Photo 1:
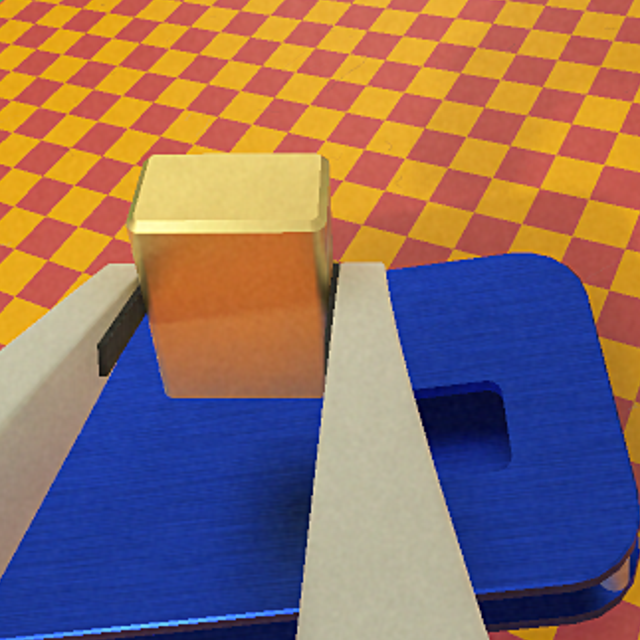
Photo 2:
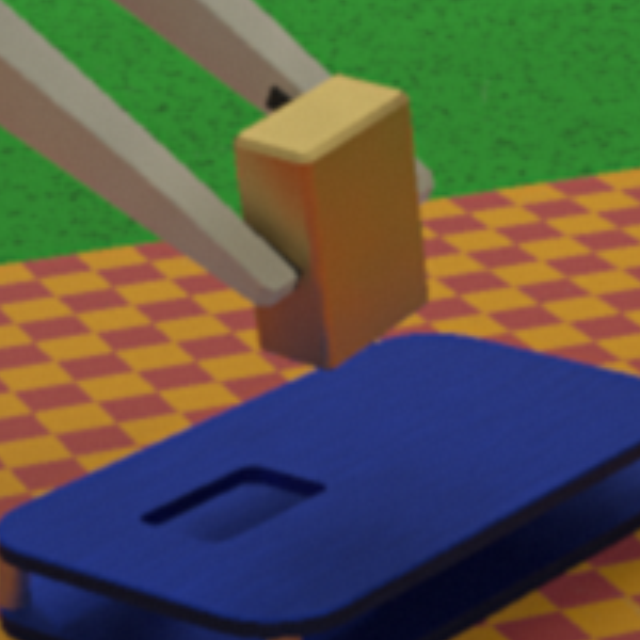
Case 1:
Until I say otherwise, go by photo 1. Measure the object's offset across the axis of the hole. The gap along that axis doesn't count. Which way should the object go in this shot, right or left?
It should go right.

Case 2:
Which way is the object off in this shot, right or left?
It's off to the left.

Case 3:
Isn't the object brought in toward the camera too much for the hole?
No

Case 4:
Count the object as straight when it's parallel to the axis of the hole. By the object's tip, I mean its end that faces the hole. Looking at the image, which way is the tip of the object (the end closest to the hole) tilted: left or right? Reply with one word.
left
